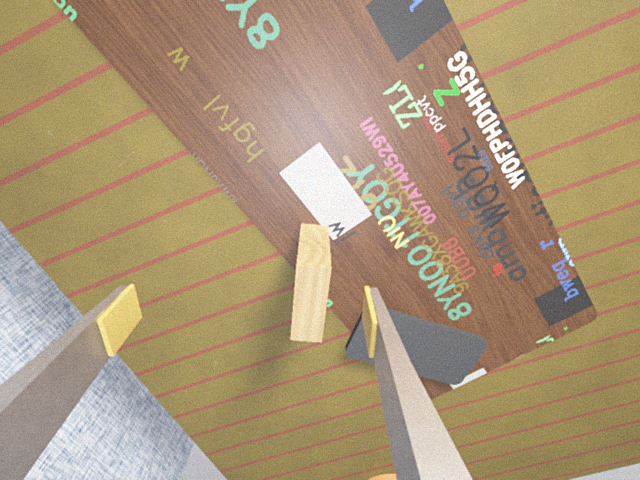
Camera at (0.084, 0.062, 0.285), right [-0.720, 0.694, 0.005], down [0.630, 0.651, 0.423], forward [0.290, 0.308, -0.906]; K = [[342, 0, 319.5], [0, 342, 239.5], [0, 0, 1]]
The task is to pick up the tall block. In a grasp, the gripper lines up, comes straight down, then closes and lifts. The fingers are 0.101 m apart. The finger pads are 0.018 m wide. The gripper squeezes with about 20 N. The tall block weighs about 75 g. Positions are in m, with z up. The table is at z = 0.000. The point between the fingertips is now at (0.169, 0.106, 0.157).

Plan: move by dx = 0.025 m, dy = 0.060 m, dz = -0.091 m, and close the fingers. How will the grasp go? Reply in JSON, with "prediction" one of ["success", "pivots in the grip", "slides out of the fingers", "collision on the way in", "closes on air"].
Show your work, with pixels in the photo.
Open fingertips: (243, 297) and (375, 298)
Their height above the table: 0.066 m
Way in: clear.
The fingers overlap it by 0.011 m from their tips.
Width at the pads: 0.025 m
Once gripped, the pads press on it head-on.
Weight: about 75 g
Center of mass: (310, 278), 0.001 m horizontally from the middle of where it's gripped
The pads can hold that.
Answer: {"prediction": "success"}

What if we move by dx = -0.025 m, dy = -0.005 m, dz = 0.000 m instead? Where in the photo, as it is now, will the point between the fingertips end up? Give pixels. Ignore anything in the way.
(280, 259)

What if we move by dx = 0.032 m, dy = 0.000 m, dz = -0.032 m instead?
(223, 300)

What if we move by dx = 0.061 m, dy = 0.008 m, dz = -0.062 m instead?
(216, 307)

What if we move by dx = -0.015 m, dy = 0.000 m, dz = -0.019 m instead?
(278, 260)
